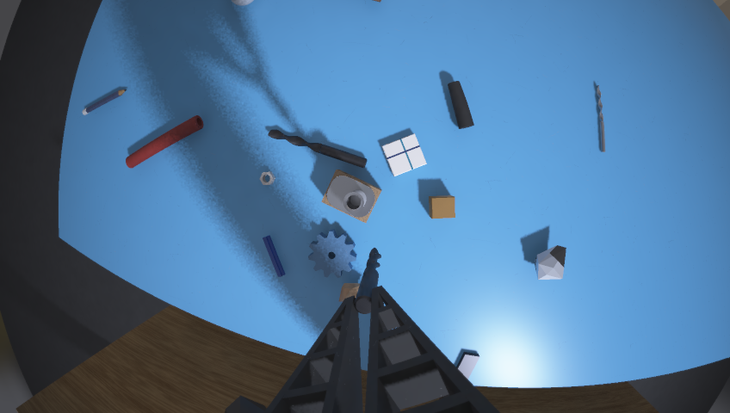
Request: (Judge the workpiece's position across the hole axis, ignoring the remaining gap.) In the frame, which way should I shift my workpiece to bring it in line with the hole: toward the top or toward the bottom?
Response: top

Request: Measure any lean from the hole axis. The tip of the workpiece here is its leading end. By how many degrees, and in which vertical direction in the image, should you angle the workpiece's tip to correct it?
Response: 2° up

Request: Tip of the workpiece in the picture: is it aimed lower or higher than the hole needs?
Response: lower

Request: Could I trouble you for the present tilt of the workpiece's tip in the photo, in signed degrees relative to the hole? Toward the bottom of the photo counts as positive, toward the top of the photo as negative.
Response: +2°

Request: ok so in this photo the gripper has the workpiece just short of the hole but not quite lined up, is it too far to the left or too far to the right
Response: too far to the right
